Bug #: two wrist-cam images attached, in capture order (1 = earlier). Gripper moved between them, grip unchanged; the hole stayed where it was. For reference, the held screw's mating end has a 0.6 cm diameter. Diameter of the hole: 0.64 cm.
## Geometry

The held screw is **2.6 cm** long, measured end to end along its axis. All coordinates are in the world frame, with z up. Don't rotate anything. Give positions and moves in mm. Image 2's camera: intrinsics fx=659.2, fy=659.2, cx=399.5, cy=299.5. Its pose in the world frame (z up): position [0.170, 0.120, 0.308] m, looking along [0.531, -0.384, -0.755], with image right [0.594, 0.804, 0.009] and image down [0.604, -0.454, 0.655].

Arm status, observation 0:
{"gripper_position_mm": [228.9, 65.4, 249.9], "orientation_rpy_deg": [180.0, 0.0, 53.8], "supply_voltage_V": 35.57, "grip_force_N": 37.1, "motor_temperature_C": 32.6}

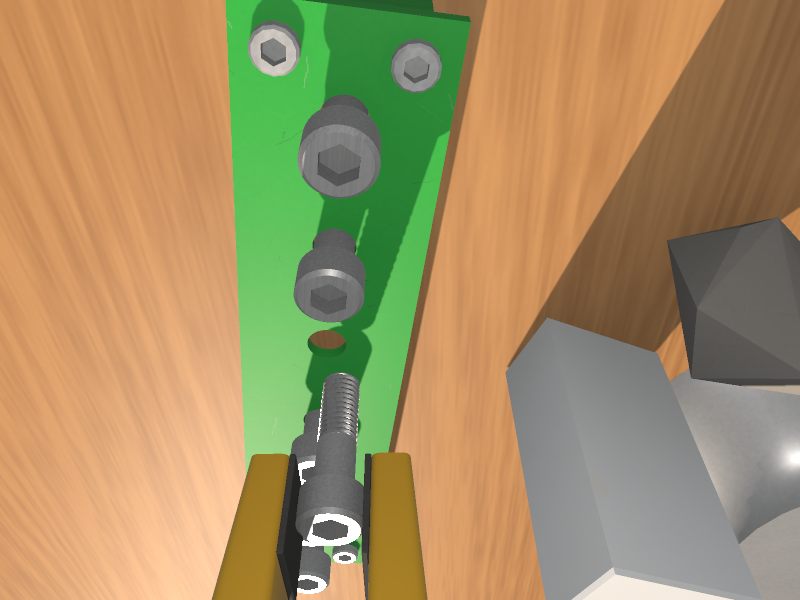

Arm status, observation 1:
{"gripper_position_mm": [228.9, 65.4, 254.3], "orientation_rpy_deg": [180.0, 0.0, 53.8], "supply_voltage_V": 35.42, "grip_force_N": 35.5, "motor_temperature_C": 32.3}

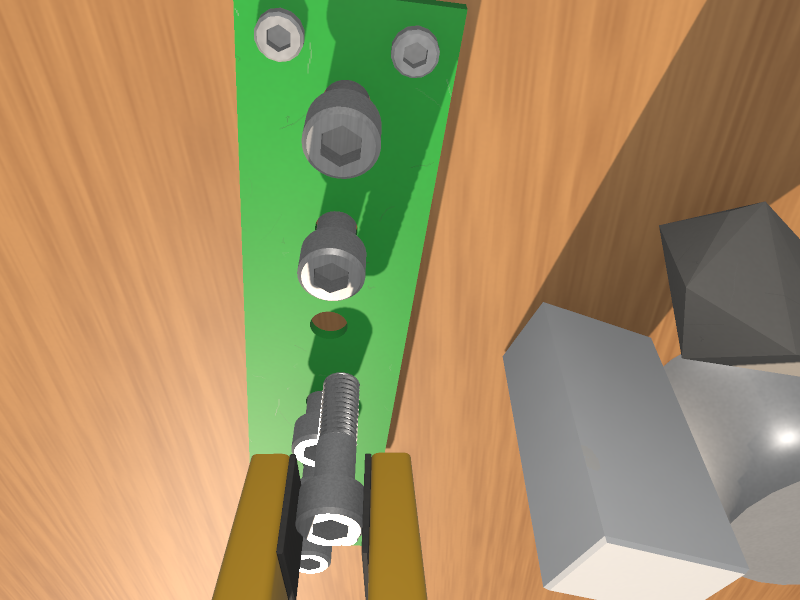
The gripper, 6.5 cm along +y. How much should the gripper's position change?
[0.0, 65.0, 0.0]
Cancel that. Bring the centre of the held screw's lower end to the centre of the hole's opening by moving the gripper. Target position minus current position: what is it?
[-4.4, 0.1, -9.9]
